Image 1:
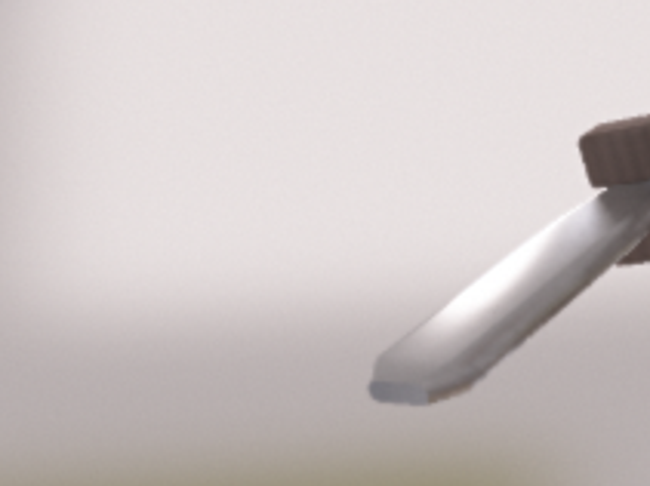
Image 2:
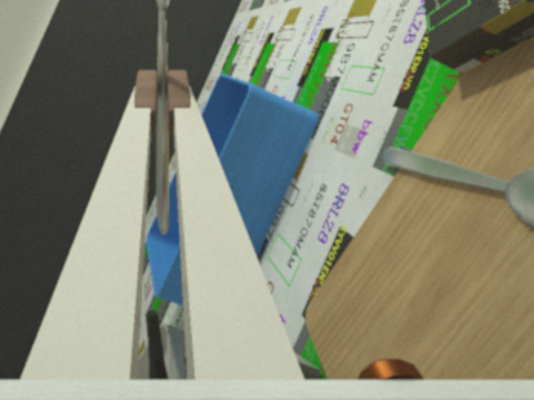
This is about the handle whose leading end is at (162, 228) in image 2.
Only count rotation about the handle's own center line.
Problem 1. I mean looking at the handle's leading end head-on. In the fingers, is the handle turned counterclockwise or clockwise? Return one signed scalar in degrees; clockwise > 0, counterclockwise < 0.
9
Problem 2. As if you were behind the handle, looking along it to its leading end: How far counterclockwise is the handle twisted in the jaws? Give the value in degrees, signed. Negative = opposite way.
9
